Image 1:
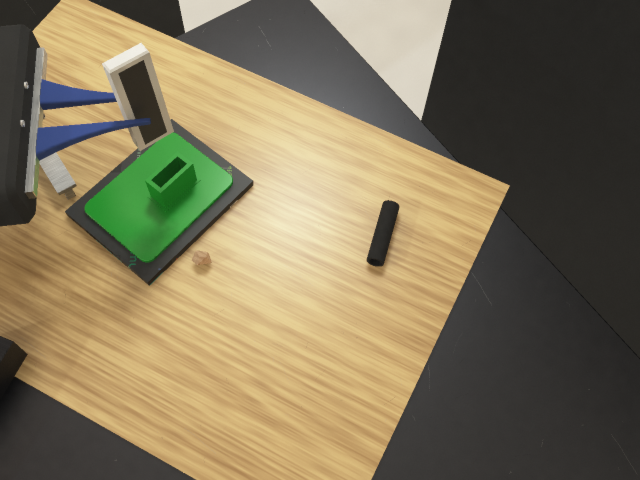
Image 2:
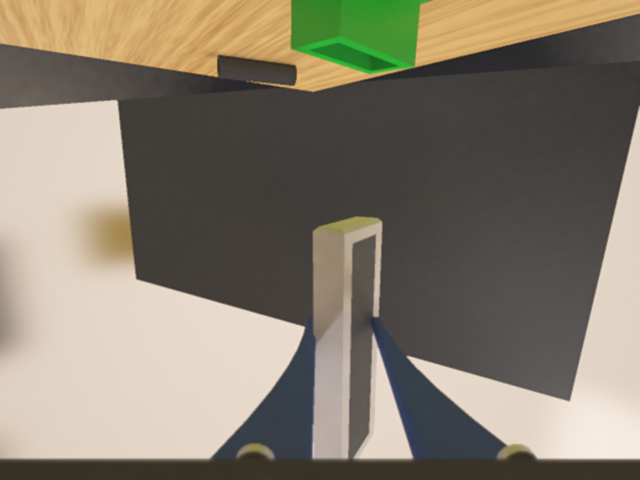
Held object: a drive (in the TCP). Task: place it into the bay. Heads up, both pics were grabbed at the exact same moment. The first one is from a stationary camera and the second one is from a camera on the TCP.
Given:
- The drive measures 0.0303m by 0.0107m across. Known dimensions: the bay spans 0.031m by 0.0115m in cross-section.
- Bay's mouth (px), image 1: [169, 171]
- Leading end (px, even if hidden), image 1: [154, 137]
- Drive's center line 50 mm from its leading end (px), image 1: [139, 96]
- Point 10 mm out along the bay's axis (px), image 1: [167, 165]
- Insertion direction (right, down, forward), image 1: [-0.02, 0.45, 0.90]
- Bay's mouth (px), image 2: [357, 58]
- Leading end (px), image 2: [350, 222]
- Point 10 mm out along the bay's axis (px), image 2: [355, 93]
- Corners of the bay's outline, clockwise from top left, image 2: [308, 50], [338, 42], [399, 66], [371, 71]
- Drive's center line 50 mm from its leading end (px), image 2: [348, 358]
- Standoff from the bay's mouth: 50.2 mm
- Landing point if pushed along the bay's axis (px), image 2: [359, 55]
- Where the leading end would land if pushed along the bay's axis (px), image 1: [164, 171]

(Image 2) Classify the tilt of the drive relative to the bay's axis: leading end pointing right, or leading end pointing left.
Left

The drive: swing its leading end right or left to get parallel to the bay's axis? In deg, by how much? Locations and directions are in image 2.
Right, 2 degrees

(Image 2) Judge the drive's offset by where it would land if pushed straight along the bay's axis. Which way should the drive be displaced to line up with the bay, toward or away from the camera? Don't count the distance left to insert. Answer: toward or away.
away

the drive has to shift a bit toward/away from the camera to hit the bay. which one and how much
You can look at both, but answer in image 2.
away, 3.5 mm

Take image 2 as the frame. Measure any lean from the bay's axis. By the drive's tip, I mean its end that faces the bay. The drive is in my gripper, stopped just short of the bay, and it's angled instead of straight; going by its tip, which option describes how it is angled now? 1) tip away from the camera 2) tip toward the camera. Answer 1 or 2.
1

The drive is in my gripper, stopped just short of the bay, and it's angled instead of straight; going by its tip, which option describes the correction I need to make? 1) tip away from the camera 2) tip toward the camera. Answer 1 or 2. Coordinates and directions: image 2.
2

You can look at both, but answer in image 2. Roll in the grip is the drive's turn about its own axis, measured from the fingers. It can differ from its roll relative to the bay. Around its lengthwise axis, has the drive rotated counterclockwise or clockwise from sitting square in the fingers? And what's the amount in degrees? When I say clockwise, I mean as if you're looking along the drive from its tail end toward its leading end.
Counterclockwise, 30 degrees

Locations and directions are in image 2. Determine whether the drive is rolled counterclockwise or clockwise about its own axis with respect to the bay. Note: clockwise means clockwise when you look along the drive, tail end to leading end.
Clockwise

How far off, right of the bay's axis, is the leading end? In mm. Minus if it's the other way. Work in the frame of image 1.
-3.4
